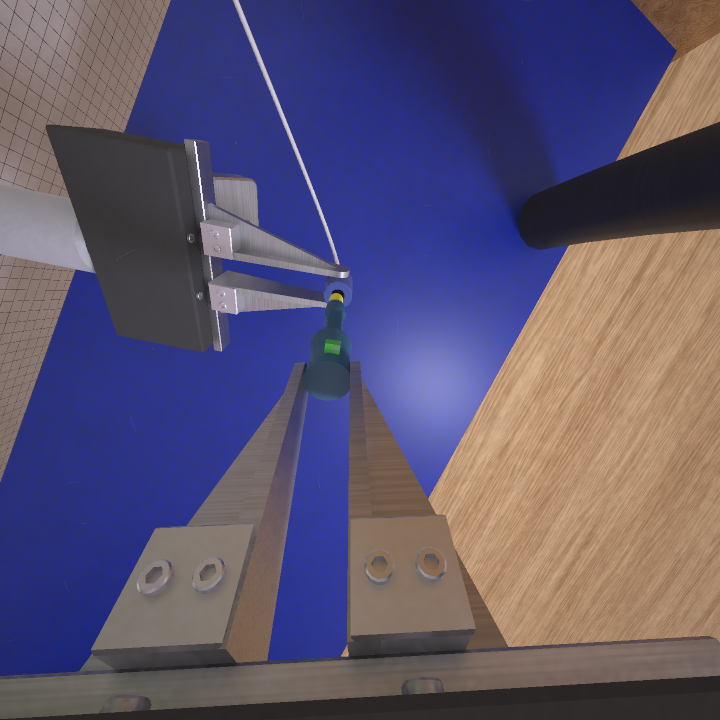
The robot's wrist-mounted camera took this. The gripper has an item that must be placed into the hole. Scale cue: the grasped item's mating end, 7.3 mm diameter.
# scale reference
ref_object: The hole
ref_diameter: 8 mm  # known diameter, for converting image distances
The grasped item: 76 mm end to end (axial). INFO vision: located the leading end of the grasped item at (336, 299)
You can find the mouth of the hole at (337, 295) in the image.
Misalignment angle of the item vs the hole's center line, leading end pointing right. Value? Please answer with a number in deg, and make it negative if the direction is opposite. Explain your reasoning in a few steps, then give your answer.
Leading end at (336, 299)
50 mm back along its center line: (331, 344)
If it were straight, that would be at (329, 348)
The difference has a component of 1.6 px right
At about 2.4 px/mm, that's 1.6 / 2.4 = 0.7 mm
Its rear end leans asin(0.7 / 50) = 1° that way, so its leading end points left
=> -1
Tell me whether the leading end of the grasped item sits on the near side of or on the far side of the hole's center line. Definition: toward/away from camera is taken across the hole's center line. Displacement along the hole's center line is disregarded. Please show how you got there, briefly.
Leading end at (336, 299), hole at (337, 295)
Gap along the axis ≈ 10.5 mm
Pushed straight in, it lands at (337, 291)
Its miss has a component of 3.8 px to the near side
Scale that way ≈ 1.61 px/mm
Offset = 3.8 / 1.61 = 2.4 mm
=> Near side
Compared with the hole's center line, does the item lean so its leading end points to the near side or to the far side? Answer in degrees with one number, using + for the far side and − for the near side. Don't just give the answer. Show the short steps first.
Leading end at (336, 299)
50 mm back along its center line: (331, 344)
If it were straight, that would be at (329, 348)
The difference has a component of 4.2 px to the near side
At about 2.0 px/mm, that's 4.2 / 2.0 = 2.1 mm
Its rear end leans asin(2.1 / 50) = 2° that way, so its leading end points to the far side
=> 2
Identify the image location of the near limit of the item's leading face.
(337, 293)
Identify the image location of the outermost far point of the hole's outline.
(336, 301)
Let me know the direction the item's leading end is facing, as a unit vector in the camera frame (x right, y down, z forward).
[-0.04, -0.55, 0.83]
